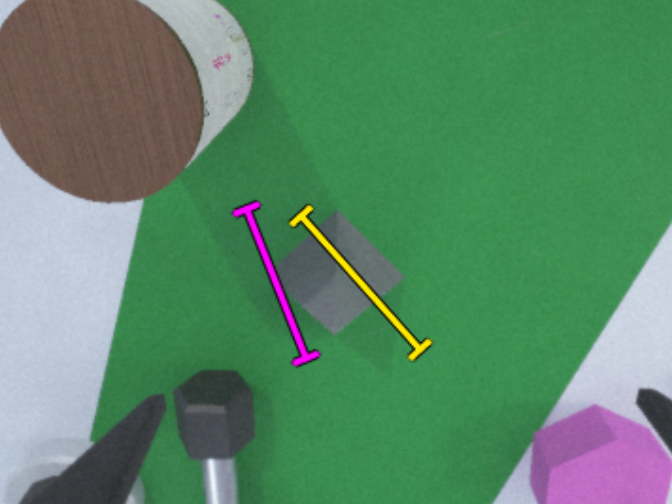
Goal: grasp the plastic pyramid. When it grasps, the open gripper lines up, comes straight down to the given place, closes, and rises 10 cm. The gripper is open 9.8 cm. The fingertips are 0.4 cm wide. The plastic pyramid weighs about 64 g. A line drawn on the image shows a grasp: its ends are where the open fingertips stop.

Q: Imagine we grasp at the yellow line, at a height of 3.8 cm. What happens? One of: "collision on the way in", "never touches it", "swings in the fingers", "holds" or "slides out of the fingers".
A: never touches it
